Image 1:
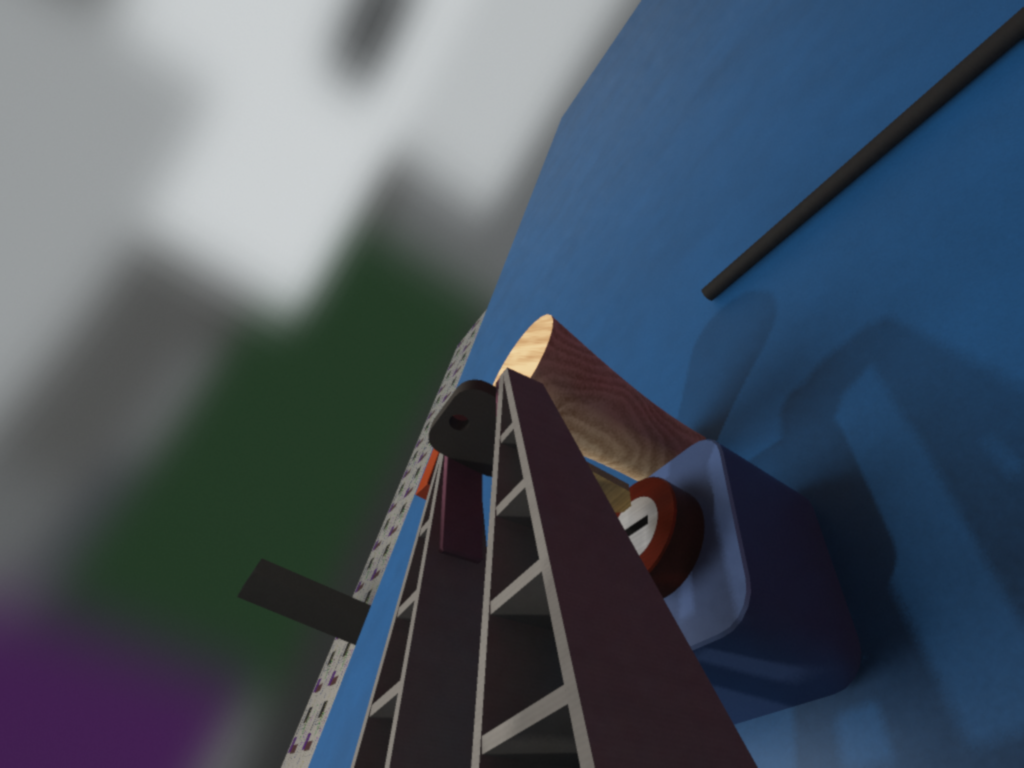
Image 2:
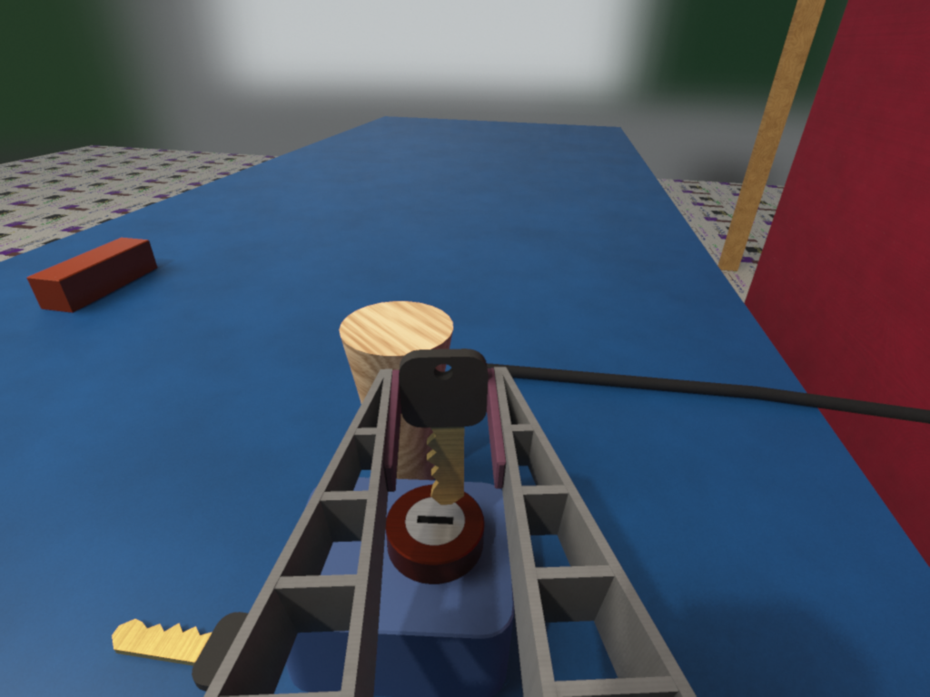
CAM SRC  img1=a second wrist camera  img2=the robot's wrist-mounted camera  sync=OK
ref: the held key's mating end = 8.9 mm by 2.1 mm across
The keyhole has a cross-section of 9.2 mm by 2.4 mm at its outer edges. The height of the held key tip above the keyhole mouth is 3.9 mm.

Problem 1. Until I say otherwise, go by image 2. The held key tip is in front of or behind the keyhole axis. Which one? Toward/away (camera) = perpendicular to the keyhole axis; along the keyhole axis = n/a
Behind
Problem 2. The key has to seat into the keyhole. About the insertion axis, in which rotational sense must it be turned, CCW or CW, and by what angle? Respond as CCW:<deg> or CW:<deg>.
CW:4.7
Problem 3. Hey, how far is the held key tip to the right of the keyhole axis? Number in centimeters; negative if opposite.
0.3
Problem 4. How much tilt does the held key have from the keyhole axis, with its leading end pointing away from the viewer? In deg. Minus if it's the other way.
0.6
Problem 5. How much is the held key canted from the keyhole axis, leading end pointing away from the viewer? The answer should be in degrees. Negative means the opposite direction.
0.6
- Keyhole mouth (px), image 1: [633, 528]
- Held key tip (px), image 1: [626, 505]
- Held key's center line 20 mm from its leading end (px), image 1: [549, 464]
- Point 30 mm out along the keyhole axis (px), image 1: [516, 465]
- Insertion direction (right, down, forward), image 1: [0.83, 0.49, 0.25]
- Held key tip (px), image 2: [446, 501]
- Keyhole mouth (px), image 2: [435, 520]
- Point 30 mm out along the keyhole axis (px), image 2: [434, 428]
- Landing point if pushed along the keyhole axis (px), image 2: [446, 512]
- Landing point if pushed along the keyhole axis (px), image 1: [641, 513]
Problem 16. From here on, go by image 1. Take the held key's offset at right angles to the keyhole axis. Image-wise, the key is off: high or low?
High
